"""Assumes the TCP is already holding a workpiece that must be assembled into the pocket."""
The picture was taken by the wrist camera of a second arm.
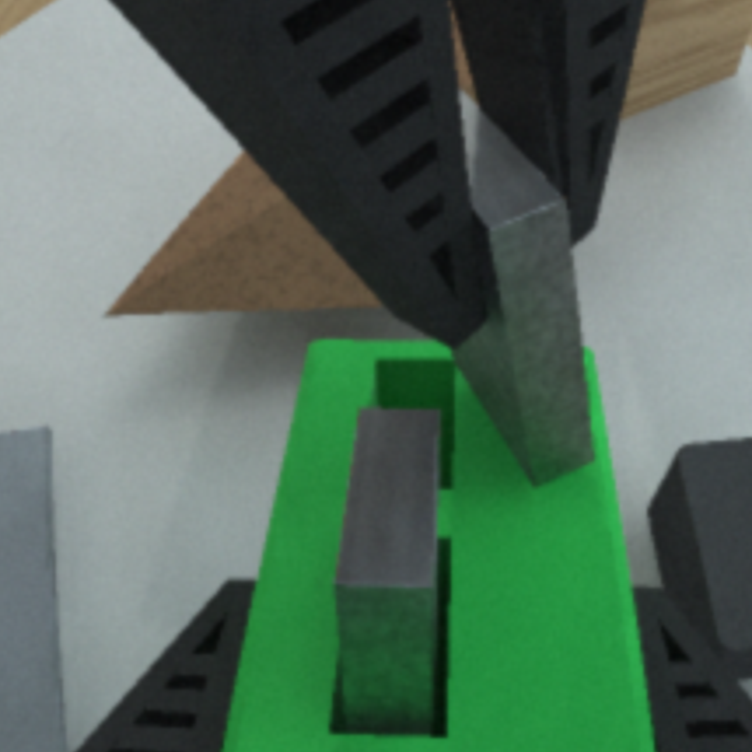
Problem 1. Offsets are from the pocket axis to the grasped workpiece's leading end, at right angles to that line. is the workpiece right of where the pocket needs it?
yes

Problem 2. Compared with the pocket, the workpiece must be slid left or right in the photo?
Left

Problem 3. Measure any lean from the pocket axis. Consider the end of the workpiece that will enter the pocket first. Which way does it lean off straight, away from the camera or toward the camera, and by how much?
Away from the camera, 13°

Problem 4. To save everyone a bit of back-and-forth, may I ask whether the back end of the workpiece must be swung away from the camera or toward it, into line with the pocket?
Away

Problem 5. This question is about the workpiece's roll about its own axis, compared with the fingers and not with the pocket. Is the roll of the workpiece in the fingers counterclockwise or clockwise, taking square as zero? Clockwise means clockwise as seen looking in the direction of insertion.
Clockwise

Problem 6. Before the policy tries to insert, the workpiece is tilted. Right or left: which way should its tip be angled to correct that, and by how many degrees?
Left, 10 degrees

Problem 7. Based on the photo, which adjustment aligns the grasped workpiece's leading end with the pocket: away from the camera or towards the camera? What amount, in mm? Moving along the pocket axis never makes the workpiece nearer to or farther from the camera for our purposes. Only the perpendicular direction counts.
0.9 mm away

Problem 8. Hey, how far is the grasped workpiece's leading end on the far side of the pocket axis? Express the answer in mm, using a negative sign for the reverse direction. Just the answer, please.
-0.9

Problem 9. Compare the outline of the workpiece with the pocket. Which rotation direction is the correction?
Clockwise

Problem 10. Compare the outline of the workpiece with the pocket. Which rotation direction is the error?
Counterclockwise

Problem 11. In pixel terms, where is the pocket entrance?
[411, 418]

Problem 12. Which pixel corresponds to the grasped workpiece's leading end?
[520, 409]

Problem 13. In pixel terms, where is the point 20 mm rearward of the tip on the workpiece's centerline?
[498, 285]

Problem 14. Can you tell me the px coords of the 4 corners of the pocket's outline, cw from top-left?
[375, 357], [455, 359], [452, 489], [358, 487]

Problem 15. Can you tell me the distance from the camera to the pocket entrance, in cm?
12.9 cm

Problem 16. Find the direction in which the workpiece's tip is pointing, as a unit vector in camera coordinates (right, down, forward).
[0.17, 0.64, 0.75]

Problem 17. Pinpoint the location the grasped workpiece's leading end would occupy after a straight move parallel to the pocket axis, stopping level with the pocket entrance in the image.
[519, 425]

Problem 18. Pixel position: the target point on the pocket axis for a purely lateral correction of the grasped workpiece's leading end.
[410, 401]

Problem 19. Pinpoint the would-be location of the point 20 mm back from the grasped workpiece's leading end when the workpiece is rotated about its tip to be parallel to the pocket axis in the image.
[530, 260]
